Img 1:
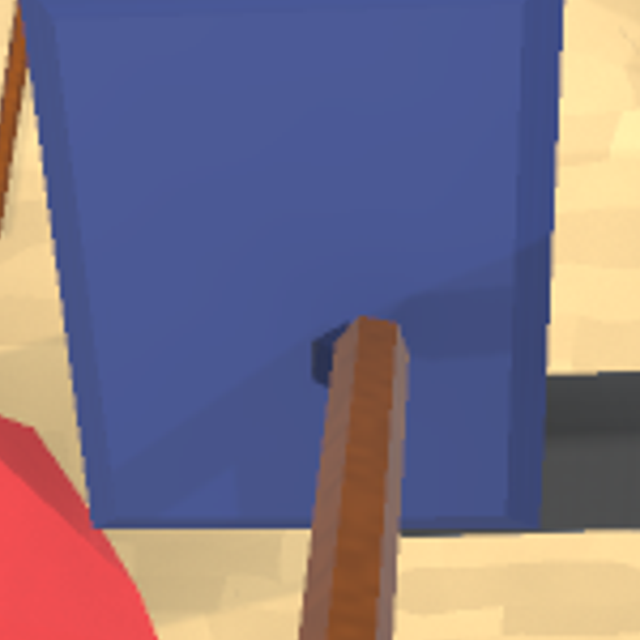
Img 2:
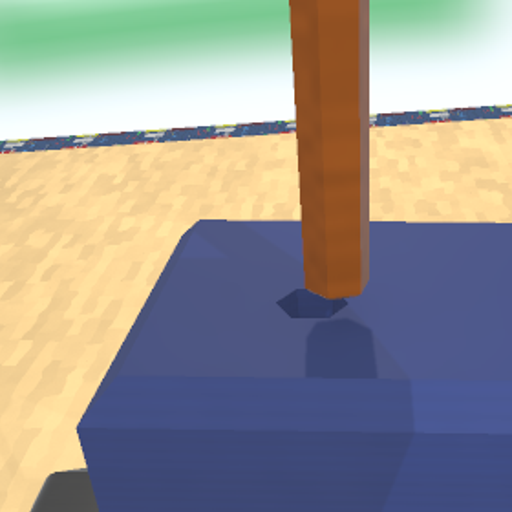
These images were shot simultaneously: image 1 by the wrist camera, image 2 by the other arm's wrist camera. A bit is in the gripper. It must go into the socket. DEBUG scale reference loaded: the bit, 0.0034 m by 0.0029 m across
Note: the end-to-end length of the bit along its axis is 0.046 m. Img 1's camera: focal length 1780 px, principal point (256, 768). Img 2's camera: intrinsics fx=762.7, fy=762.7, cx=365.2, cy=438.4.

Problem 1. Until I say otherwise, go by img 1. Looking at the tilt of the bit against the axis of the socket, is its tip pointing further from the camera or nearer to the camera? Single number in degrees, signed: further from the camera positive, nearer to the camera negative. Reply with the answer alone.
0
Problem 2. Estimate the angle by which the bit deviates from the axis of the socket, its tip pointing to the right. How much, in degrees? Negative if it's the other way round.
0
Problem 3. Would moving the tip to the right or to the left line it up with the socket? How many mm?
Left, 1 mm
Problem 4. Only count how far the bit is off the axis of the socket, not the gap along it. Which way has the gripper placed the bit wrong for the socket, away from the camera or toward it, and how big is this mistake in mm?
Toward the camera, 2 mm.
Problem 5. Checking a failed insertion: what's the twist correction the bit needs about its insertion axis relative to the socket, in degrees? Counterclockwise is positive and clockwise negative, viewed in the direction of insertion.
-17°
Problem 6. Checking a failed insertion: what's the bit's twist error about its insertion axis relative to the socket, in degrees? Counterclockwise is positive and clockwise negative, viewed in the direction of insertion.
17°
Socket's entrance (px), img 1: (348, 360)
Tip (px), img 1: (372, 346)
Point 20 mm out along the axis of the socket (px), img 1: (320, 603)
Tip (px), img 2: (337, 287)
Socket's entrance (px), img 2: (312, 302)
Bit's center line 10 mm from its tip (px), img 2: (331, 75)
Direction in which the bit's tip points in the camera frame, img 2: [0.00, 0.80, 0.60]
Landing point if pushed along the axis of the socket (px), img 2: (337, 313)
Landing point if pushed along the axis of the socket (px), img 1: (373, 331)
